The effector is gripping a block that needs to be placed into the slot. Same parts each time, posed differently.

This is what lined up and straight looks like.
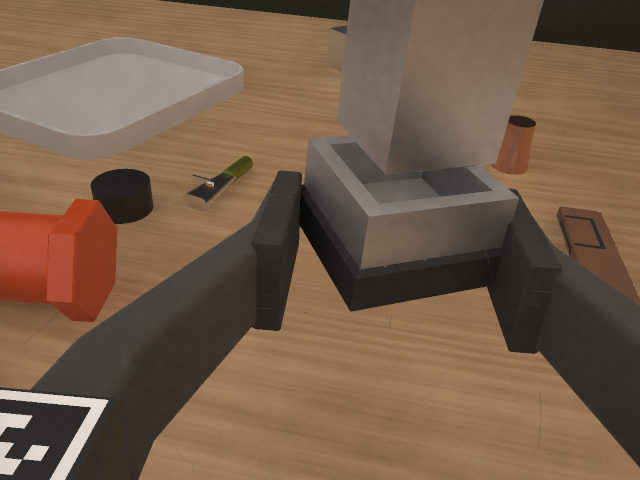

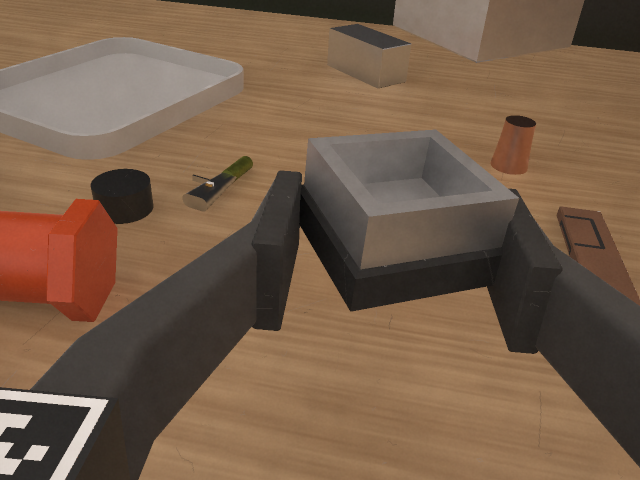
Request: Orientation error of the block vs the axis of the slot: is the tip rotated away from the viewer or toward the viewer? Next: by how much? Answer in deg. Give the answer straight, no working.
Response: Away, 1°
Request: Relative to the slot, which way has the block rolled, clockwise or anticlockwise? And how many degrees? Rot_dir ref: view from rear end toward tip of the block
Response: Anticlockwise, 10°
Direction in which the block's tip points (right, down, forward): [-0.06, 0.83, 0.56]

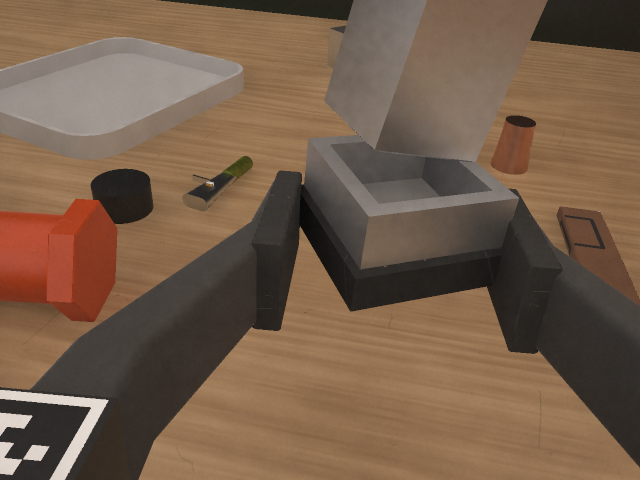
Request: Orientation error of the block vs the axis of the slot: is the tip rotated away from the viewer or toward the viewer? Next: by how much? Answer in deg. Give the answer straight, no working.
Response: Toward, 7°
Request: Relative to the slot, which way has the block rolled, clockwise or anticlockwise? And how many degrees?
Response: Anticlockwise, 2°
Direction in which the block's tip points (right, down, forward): [-0.28, 0.84, 0.46]

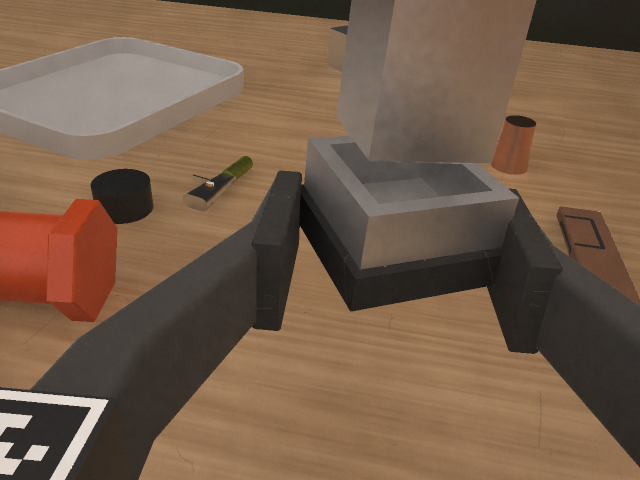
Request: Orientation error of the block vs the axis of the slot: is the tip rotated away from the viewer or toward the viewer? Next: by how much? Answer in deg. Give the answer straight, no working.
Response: Toward, 6°
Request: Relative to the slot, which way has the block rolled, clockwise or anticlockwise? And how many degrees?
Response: Clockwise, 9°
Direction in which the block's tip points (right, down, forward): [-0.12, 0.88, 0.47]

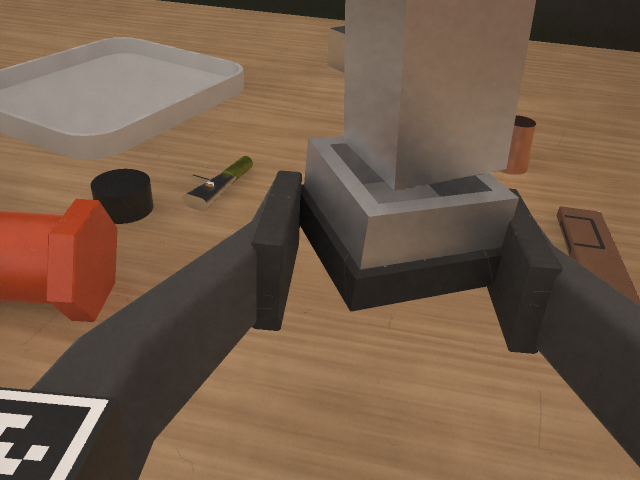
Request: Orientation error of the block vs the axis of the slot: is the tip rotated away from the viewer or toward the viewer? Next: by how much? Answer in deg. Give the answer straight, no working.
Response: Toward, 1°
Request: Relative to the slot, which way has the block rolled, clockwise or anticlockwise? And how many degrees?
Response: 0°
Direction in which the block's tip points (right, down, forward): [0.01, 0.85, 0.52]

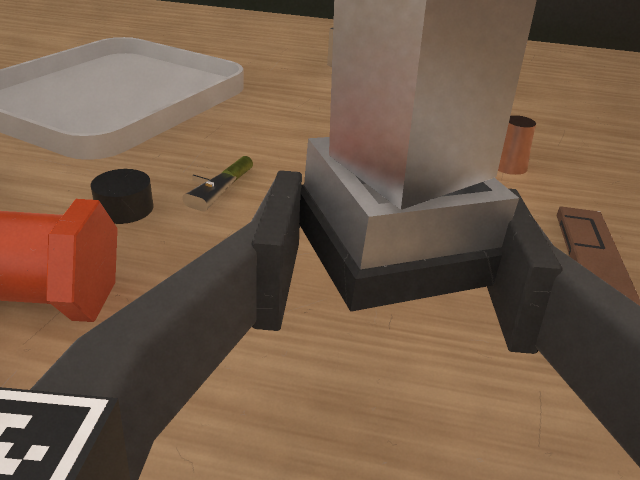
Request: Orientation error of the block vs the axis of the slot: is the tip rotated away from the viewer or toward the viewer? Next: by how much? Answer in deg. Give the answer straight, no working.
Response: Away, 2°
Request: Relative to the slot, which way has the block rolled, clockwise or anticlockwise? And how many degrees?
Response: Anticlockwise, 11°
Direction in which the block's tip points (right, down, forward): [-0.02, 0.82, 0.57]
